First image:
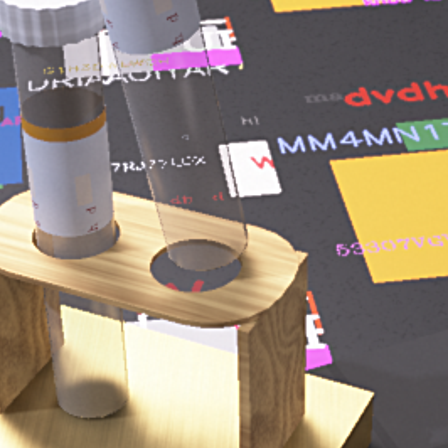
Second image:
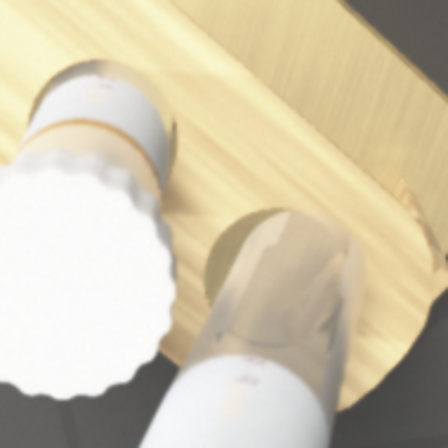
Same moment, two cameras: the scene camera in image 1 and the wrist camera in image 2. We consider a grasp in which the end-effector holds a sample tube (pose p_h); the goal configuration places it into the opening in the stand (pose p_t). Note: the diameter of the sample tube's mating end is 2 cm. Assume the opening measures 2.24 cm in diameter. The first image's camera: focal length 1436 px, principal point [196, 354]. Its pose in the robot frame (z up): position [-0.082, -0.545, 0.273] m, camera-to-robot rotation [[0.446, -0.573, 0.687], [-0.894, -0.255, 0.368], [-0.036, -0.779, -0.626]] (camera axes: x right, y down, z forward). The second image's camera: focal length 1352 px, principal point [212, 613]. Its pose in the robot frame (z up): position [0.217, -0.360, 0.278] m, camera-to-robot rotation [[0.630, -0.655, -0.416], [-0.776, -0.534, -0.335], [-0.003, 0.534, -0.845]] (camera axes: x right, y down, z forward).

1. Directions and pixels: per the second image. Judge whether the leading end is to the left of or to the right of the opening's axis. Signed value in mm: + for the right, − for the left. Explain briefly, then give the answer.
Leading end at [302, 273], opening at [275, 279]
Gap along the axis ≈ 3.1 mm
Pushed straight in, it lands at [301, 267]
Its miss has a component of 27.3 px to the right
Scale that way ≈ 6.45 px/mm
Offset = 27.3 / 6.45 = 4.2 mm
Final answer: 4.2
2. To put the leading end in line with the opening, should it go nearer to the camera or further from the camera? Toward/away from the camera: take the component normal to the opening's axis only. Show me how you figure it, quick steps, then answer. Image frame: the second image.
The second image: leading end at [302, 273], opening at [275, 279]
The first image: leading end at [209, 247], opening at [195, 265]
Let g be the gap along the axis, d the offset away from the second image's camera, and s the offset to the right in the second image
s ≈ 4.2 mm
In the second image it looks -0.4 mm out along the axis: 0.32 g + 0.95 d - 0.03 s = -0.4
In the first image it looks 4.1 mm out along the axis: 0.82 g - 0.54 d + 0.2 s = 4.1
Solving: g = 3.1 mm, d = -1.3 mm
Final answer: further
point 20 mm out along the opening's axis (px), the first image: [192, 195]
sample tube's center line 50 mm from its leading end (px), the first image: [164, 69]
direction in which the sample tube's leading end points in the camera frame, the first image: [0.20, 0.74, 0.64]
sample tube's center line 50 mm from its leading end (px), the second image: [254, 403]
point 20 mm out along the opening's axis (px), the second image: [280, 325]
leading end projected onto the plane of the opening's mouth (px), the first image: [209, 257]
